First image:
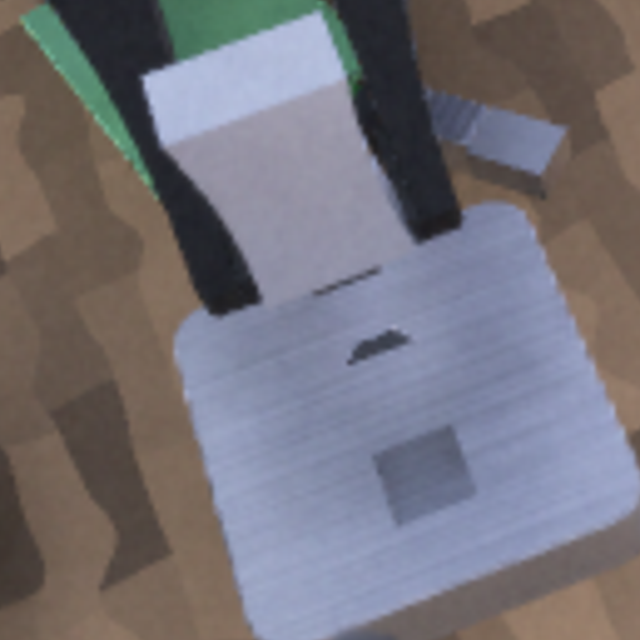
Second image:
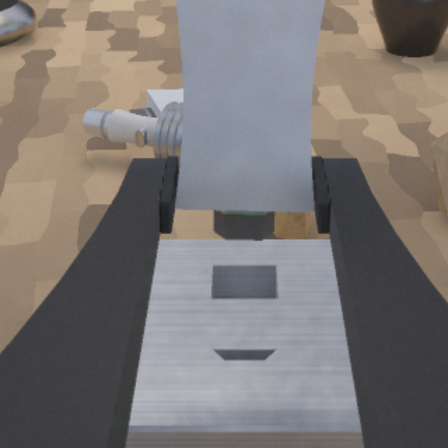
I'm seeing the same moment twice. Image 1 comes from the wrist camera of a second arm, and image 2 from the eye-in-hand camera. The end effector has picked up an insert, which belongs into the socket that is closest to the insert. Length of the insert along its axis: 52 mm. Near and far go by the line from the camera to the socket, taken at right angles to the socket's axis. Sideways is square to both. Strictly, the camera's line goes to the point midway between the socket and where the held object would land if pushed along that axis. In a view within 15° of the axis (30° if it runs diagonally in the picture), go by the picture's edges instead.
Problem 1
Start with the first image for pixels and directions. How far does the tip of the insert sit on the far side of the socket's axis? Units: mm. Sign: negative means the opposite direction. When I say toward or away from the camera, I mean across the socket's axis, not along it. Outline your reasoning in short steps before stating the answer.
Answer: The first image: tip at (346, 277), socket at (377, 344)
The second image: tip at (243, 236), socket at (244, 354)
Let g be the gap along the axis, d the offset away from the first image's camera, and s the offset to the right in the first image
s ≈ 0.0 mm
In the first image it looks 12.7 mm out along the axis: 0.57 g + 0.82 d = 12.7
In the second image it looks 23.2 mm out along the axis: 0.82 g - 0.57 d - 0.04 s = 23.2
Solving: g = 26.3 mm, d = -2.8 mm
Answer: -2.8
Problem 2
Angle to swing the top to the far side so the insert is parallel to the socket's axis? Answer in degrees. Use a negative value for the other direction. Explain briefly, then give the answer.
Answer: If it were straight, the insert would be seen about 38° from end-on
It's seen about 36° from end-on
Its top leans 38 - 36 = 2° to the near side, so its tip points to the far side
Answer: 2
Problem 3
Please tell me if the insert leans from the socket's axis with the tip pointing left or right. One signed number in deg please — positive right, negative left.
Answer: 1
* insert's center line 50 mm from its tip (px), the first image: (247, 85)
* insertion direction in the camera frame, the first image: [0.09, 0.47, 0.88]
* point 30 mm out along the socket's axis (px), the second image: (244, 226)
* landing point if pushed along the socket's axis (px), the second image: (243, 346)
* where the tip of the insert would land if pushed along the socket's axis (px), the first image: (383, 355)
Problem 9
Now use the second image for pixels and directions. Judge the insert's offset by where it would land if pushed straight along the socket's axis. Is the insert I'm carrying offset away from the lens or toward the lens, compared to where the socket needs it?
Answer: It's offset away from the lens.
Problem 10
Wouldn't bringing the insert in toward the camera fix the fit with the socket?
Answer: Yes
